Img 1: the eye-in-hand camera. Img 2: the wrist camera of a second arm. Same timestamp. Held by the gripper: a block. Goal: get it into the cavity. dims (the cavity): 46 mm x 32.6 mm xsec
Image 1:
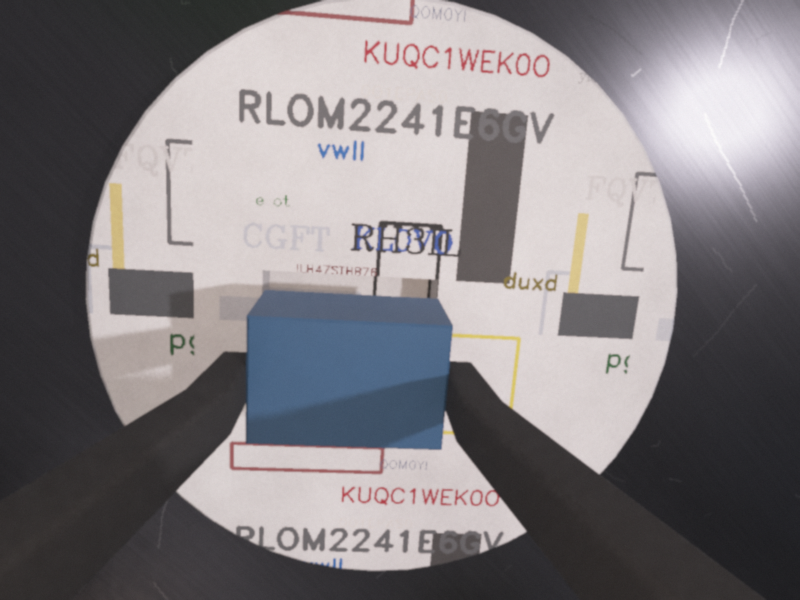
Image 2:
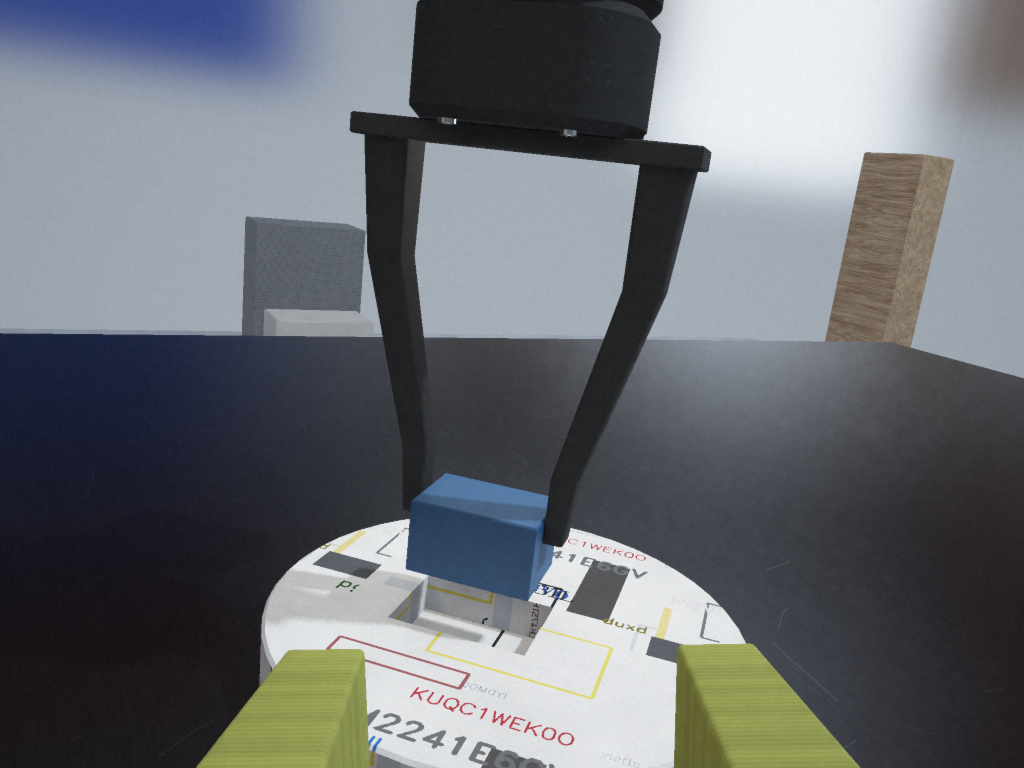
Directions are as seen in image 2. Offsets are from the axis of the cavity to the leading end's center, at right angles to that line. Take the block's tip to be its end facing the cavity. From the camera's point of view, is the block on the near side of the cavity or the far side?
The far side.
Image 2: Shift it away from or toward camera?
Toward
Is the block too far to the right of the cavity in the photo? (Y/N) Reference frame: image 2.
Y
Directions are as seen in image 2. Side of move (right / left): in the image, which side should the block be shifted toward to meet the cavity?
Left
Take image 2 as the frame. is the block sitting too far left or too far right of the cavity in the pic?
too far right
